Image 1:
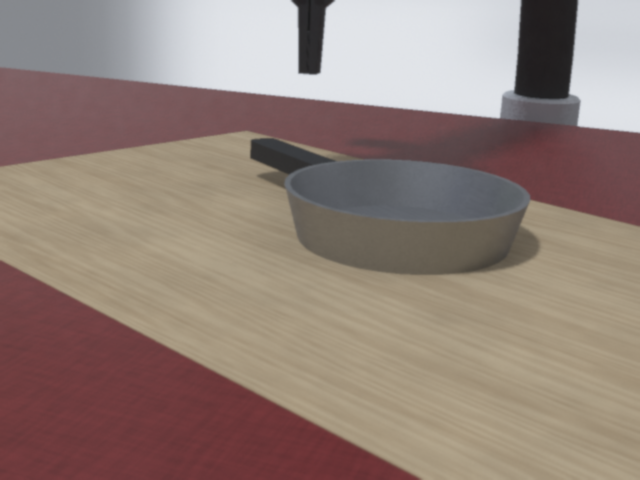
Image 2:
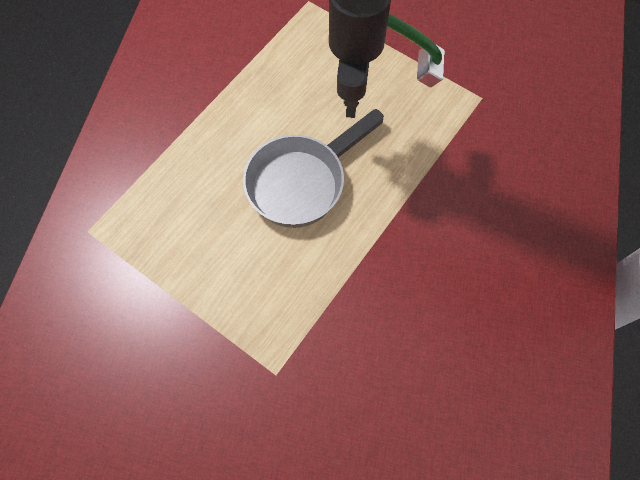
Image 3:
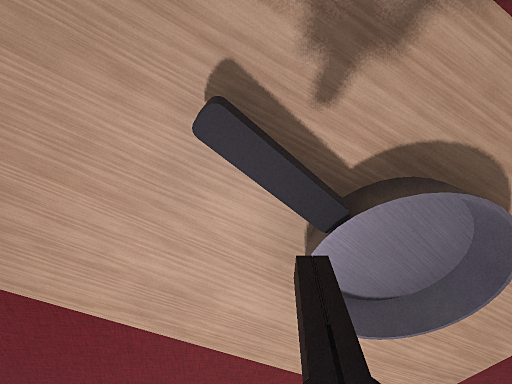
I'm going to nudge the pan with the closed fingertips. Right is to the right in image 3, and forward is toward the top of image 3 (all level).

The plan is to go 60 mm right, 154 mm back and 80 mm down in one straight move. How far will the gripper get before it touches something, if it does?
About 143 mm
